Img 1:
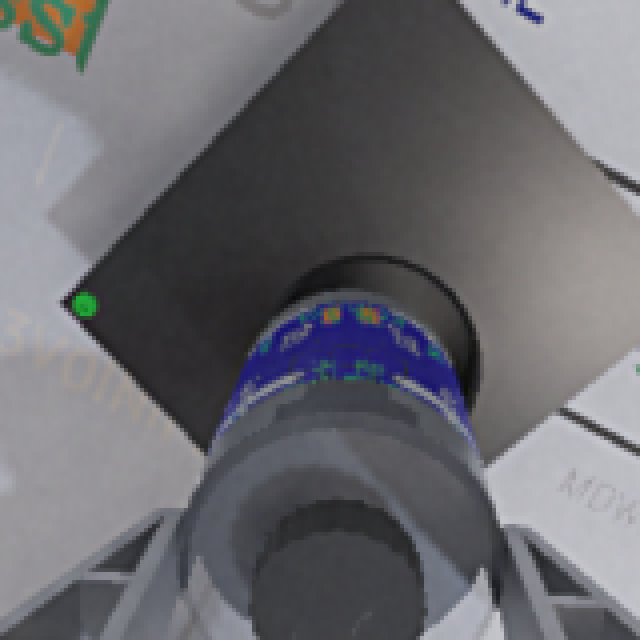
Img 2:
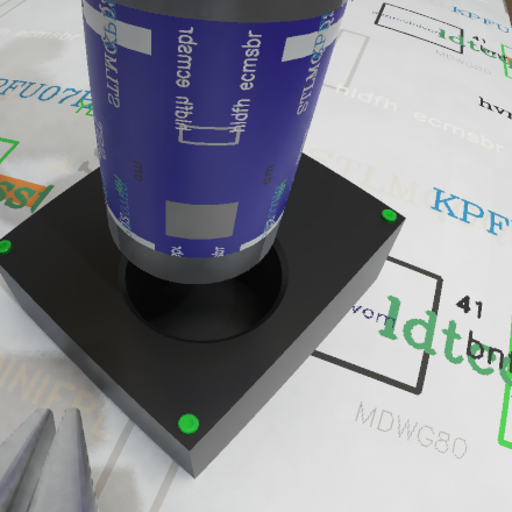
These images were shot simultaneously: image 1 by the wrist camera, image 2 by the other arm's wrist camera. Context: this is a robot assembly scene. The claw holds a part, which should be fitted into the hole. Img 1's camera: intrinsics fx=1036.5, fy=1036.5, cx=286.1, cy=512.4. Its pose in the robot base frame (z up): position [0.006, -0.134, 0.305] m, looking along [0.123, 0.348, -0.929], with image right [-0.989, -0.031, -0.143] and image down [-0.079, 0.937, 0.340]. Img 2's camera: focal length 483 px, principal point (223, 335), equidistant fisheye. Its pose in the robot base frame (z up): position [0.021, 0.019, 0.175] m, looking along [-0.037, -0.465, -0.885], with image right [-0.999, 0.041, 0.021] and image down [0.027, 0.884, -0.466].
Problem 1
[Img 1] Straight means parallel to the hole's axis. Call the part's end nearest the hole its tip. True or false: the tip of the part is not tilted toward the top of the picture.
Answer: False
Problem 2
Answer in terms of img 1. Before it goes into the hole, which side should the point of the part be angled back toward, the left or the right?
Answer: It should be angled back toward the right.
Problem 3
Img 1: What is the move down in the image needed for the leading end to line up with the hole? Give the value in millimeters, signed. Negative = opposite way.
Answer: -0.5
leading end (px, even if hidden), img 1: (347, 395)
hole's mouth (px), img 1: (367, 369)
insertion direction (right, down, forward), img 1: [0.14, -0.34, 0.93]
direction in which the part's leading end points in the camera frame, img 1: [0.07, -0.38, 0.92]
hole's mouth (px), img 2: (203, 266)
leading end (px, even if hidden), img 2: (193, 216)
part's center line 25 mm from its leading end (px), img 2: (198, 154)
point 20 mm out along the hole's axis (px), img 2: (202, 228)
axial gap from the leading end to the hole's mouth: 26.4 mm
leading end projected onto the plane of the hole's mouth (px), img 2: (195, 268)
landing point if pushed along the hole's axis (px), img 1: (357, 371)
